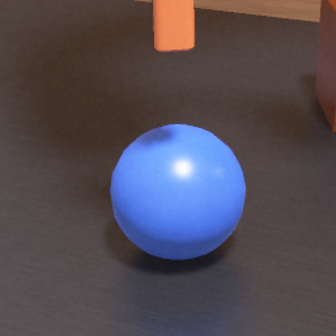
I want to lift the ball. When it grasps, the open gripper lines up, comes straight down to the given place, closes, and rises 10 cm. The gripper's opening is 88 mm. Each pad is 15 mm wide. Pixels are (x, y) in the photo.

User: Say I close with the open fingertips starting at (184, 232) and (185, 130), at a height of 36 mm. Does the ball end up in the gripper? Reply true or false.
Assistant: true
